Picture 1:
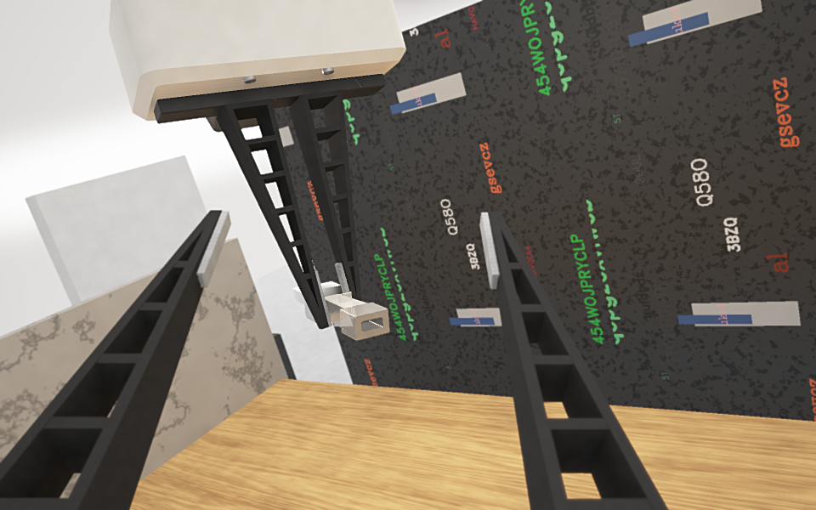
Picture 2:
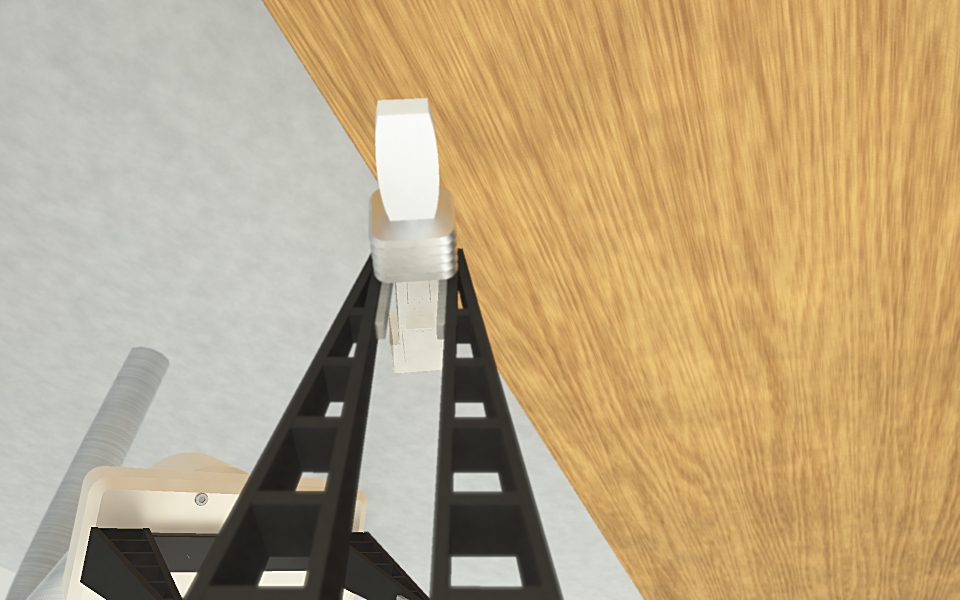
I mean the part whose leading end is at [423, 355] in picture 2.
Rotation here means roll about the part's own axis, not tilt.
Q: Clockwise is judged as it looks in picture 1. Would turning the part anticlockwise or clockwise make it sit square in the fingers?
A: Anticlockwise
